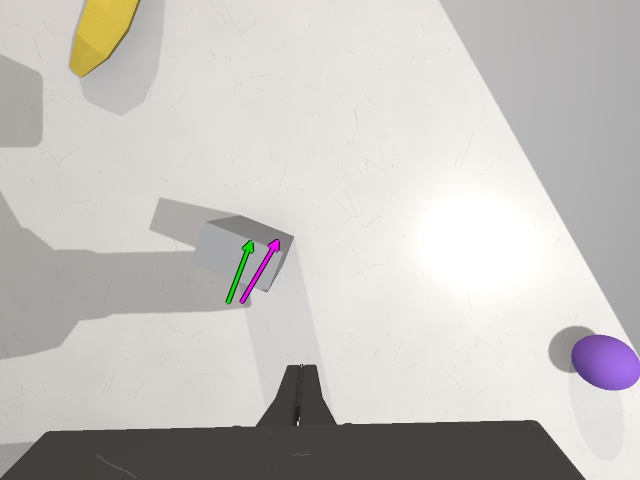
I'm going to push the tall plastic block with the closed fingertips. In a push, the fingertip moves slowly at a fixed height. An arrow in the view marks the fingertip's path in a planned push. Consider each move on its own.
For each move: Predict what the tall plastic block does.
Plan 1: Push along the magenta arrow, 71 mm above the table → It starts to tip over.
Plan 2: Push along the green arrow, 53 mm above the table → It starts to tip over.
